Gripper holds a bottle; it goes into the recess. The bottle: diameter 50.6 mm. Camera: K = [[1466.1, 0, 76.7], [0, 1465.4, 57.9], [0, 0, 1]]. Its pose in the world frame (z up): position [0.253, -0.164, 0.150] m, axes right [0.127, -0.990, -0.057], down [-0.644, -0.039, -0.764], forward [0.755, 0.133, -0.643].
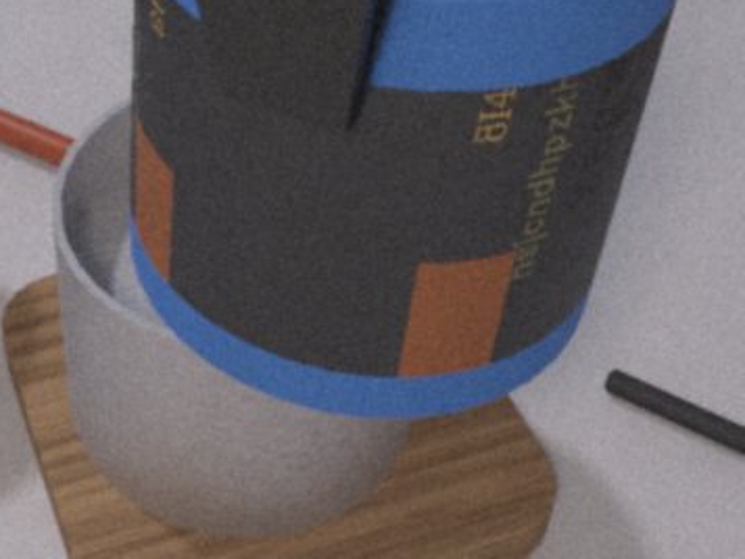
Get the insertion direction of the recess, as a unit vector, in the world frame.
[0.00, 0.00, -1.00]
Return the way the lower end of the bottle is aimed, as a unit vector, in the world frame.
[-0.05, 0.04, -1.00]
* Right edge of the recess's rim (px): (429, 210)
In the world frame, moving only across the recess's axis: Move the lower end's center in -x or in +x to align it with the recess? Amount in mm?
+x, 36.0 mm
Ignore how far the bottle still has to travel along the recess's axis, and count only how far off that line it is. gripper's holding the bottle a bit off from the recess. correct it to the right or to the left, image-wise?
to the left
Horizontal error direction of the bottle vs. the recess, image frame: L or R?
R
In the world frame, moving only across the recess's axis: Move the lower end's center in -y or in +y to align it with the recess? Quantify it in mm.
+y, 13.4 mm
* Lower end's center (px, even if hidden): (352, 250)
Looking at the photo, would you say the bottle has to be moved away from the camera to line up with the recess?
Yes
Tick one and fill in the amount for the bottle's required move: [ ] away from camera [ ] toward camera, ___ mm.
Away from camera, 35.7 mm
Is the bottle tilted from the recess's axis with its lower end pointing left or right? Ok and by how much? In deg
Left, 2°
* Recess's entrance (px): (243, 197)
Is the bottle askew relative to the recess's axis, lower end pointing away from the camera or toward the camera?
Toward
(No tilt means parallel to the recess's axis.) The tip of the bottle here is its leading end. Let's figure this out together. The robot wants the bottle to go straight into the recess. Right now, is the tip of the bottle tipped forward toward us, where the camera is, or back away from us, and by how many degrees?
Forward toward us, 3 degrees.
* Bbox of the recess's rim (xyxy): [62, 78, 429, 341]
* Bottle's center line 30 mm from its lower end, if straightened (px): (371, 46)
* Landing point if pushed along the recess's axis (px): (337, 407)
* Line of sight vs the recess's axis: 44°
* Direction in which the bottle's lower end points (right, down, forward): [0.01, 0.79, 0.61]
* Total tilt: 4°
